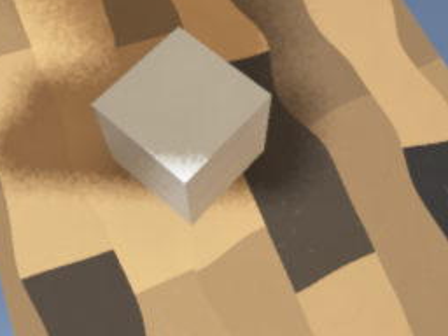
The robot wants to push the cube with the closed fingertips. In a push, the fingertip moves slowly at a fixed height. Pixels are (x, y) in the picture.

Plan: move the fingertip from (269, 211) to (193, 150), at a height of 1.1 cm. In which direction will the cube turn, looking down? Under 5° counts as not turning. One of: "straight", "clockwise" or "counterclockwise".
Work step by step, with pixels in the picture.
In the picture, it goes mostly left.
The center of mass is at (185, 129). Projected to the push's height, it's at (187, 145).
The push's line passes through the center of mass.
Pushing left, through the center of mass, slides it with almost no turn.
Answer: straight
